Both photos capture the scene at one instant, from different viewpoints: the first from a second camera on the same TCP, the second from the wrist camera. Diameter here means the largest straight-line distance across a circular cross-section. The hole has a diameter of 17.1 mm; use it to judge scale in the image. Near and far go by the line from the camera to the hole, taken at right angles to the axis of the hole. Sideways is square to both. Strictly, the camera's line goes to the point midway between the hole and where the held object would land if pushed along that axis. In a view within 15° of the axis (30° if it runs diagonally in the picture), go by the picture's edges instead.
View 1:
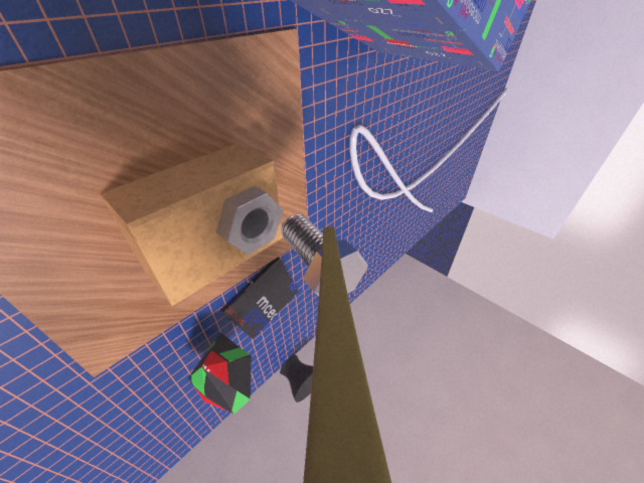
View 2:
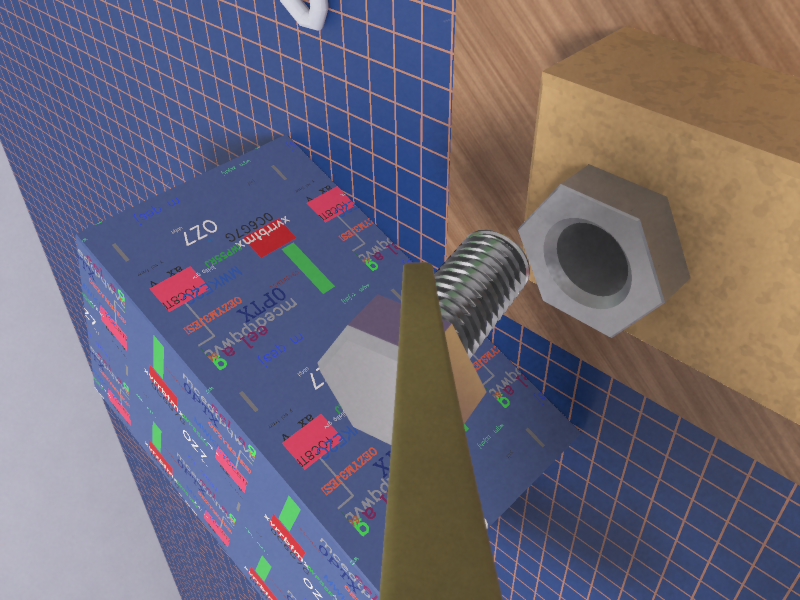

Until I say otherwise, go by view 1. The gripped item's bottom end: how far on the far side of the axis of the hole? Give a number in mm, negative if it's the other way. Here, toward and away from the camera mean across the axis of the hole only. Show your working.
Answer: View 1: tip at (293, 226), hole at (257, 225)
View 2: tip at (496, 261), hole at (585, 264)
Let g be the gap along the axis, d the offset away from view 1's camera, and s the offset downward in view 1
s ≈ -10.1 mm
In view 1 it looks 15.2 mm out along the axis: 0.73 g + 0.69 d + 0.03 s = 15.2
In view 2 it looks 13.3 mm out along the axis: 0.71 g - 0.28 d - 0.65 s = 13.3
Solving: g = 12.9 mm, d = 8.8 mm
Answer: 8.8
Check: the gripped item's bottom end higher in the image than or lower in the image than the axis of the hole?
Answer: Higher
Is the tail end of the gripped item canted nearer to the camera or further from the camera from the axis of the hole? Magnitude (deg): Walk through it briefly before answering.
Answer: If it were straight, the gripped item would be seen about 52° from end-on
It's seen about 46° from end-on
Its tail end leans 52 - 46 = 6° nearer to the camera, so its tip points further from the camera
Answer: Nearer, 6°
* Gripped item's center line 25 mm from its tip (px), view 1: (320, 254)
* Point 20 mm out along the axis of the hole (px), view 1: (282, 243)
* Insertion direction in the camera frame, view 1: [-0.72, -0.46, 0.53]
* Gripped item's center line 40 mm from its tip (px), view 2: (394, 384)
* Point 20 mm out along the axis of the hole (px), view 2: (527, 311)
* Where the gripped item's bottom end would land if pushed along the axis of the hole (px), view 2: (533, 233)
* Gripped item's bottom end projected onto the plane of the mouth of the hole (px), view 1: (277, 216)
